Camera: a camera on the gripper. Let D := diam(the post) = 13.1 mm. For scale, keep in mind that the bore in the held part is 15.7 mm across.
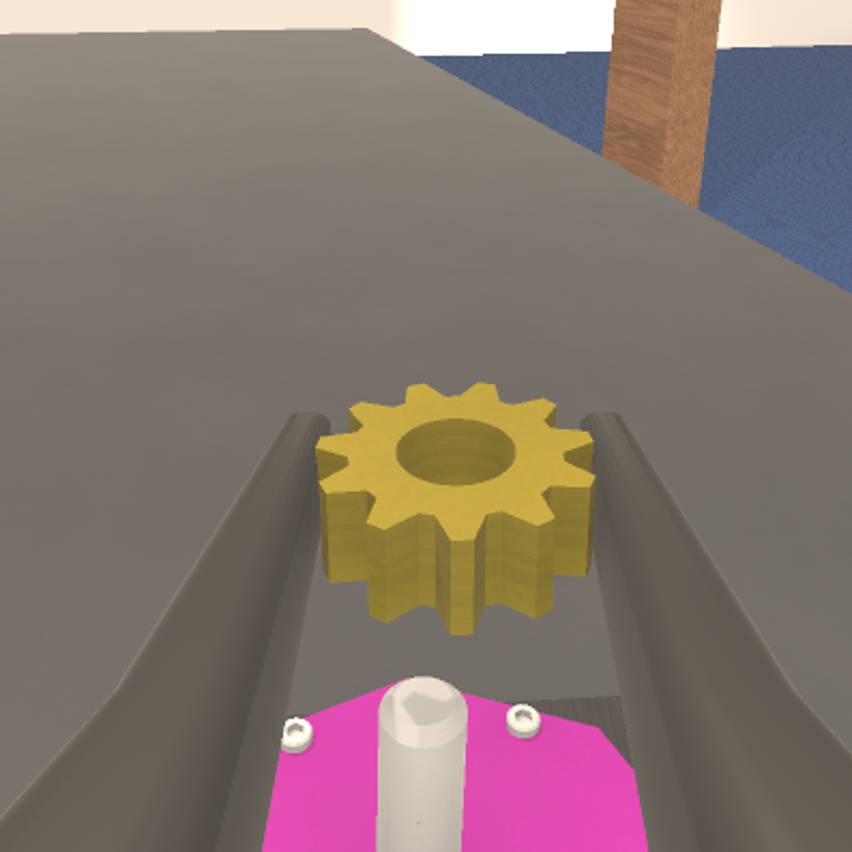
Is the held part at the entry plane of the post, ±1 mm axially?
No
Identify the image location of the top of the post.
(423, 700)
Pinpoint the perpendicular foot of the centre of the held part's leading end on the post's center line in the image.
(429, 521)
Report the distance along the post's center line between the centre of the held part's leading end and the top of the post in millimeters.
30.7 mm
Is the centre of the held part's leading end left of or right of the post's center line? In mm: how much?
3.6 mm right
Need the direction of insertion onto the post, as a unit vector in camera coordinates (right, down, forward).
[-0.04, 0.95, 0.30]
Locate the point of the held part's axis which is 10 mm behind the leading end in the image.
(455, 470)
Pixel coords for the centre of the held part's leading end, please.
(455, 535)
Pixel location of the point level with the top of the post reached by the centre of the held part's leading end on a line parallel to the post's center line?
(448, 716)
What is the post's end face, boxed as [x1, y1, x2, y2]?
[392, 676, 454, 725]
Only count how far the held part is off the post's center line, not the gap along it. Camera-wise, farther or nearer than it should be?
Nearer
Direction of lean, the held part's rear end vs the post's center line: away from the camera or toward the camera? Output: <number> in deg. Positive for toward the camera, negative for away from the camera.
0
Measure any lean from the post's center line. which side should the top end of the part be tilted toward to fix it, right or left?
right
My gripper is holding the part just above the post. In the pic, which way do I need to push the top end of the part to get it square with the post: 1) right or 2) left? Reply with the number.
1
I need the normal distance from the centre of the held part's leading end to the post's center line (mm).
4.5
